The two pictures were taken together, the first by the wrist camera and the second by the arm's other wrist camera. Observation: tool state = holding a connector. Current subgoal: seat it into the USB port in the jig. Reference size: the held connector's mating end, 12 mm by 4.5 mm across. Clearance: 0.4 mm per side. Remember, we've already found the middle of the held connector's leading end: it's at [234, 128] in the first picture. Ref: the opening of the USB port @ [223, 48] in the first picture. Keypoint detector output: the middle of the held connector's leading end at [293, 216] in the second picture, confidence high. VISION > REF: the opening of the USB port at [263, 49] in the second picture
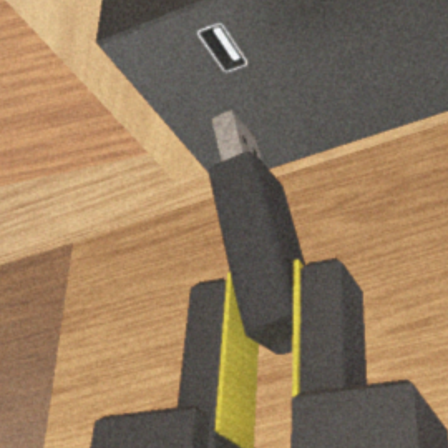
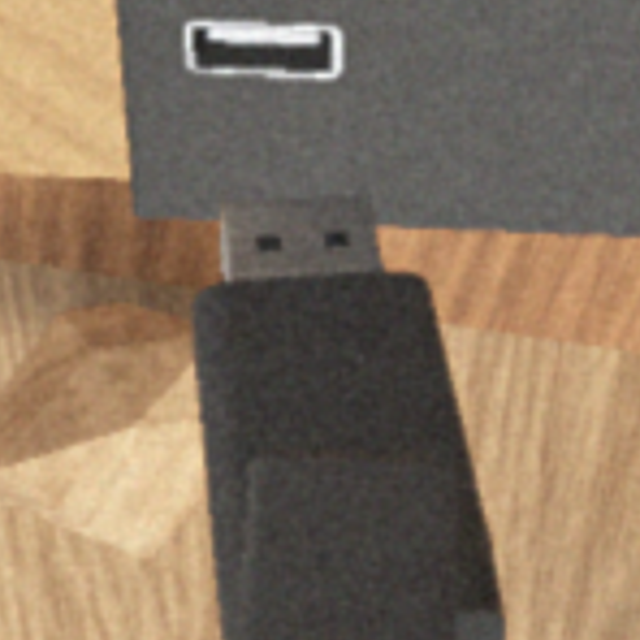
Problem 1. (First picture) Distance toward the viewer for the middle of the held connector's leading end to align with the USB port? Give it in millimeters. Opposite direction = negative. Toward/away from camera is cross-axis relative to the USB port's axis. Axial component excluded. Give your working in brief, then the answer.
The first picture: leading end at [234, 128], USB port at [223, 48]
The second picture: leading end at [293, 216], USB port at [263, 49]
Let g be the gap along the axis, d the offset away from the first picture's camera, and s the offset to the right in the first picture
s ≈ 1.9 mm
In the first picture it looks 15.8 mm out along the axis: 0.67 g + 0.74 d - 0.01 s = 15.8
In the second picture it looks 3.7 mm across the axis (right is positive): 0.93 d + 0.36 s = 3.7
Solving: g = 20.0 mm, d = 3.2 mm
=> +3.2
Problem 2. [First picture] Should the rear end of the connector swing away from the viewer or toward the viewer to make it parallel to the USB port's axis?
Toward
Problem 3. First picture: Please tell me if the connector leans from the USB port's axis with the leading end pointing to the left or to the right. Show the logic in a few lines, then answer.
Leading end at [234, 128]
30 mm back along its center line: [267, 261]
If it were straight, that would be at [237, 257]
The difference has a component of 30.6 px to the right
At about 5.7 px/mm, that's 30.6 / 5.7 = 5.4 mm
Its rear end leans asin(5.4 / 30) = 10° that way, so its leading end points to the left
=> Left
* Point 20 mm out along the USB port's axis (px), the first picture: [224, 117]
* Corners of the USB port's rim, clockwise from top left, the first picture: [198, 32], [220, 23], [246, 63], [225, 71]
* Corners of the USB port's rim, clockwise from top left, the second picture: [190, 24], [336, 30], [335, 74], [192, 68]
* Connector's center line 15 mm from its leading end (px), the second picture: [315, 346]
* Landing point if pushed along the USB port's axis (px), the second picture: [306, 49]
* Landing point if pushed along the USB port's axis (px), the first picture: [232, 59]
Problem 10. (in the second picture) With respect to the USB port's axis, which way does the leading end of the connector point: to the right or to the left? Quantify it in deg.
9° left
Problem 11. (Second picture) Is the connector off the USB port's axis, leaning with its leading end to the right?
No
